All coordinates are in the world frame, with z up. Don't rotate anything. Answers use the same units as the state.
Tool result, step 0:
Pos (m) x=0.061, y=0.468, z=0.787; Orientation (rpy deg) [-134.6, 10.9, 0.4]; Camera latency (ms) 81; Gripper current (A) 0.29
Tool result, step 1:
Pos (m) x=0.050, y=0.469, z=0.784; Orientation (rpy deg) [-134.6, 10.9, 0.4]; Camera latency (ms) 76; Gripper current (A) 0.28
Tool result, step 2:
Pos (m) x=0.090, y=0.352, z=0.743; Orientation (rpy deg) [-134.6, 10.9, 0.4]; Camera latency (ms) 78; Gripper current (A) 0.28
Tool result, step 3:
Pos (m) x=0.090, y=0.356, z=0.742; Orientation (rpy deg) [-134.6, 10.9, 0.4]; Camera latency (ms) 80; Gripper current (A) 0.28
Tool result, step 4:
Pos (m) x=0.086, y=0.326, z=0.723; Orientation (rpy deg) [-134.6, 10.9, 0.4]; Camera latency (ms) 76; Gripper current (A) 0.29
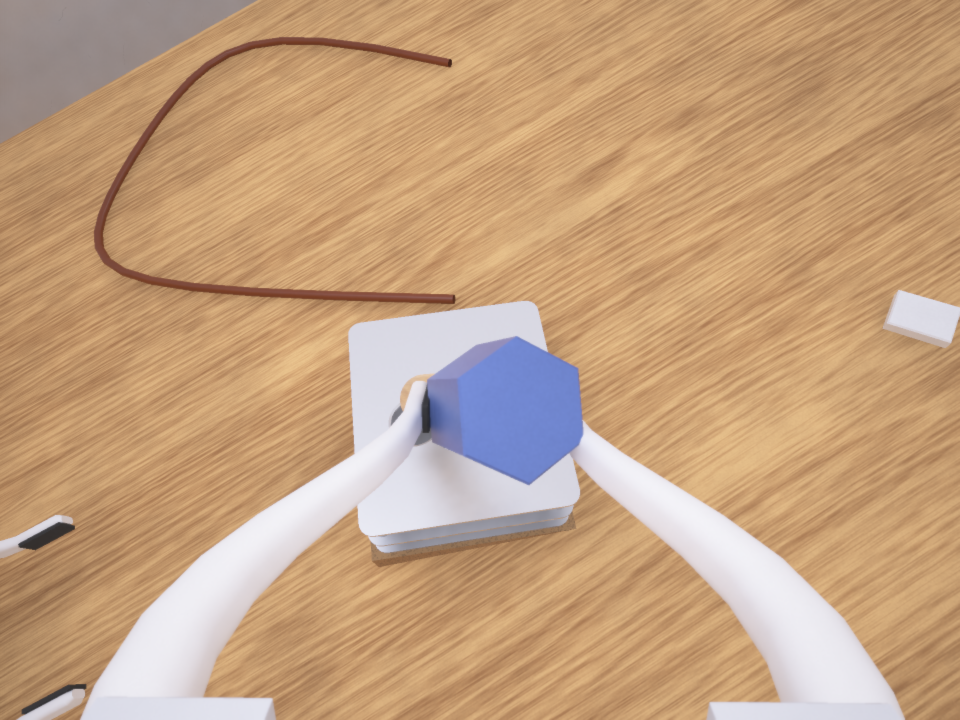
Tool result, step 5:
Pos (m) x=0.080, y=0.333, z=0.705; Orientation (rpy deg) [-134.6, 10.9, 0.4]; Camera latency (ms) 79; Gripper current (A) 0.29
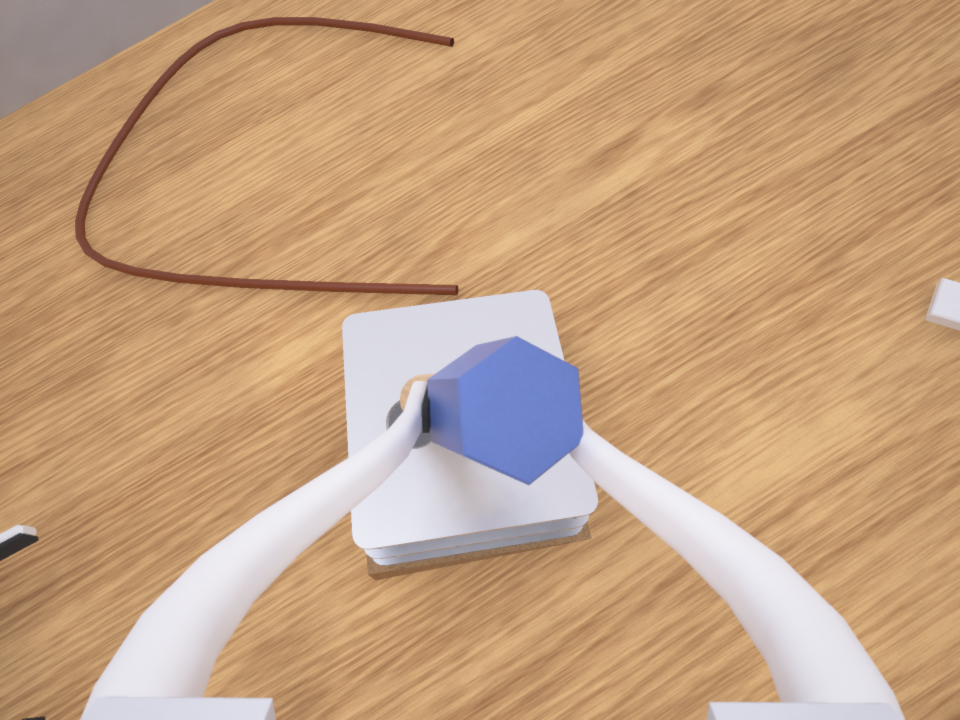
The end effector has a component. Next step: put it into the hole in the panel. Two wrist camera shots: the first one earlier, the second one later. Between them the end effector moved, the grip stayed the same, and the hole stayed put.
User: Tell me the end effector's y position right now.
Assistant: 0.333
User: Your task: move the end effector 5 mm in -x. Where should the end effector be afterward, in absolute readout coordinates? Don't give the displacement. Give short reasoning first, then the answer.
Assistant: Now at x=0.080, y=0.333, z=0.705
Move by x=-0.005, y=0.000, z=0.000
x: 0.080 - 0.005 = 0.075
y: 0.333 + 0.000 = 0.333
z: 0.705 + 0.000 = 0.705
So: x=0.075, y=0.333, z=0.705
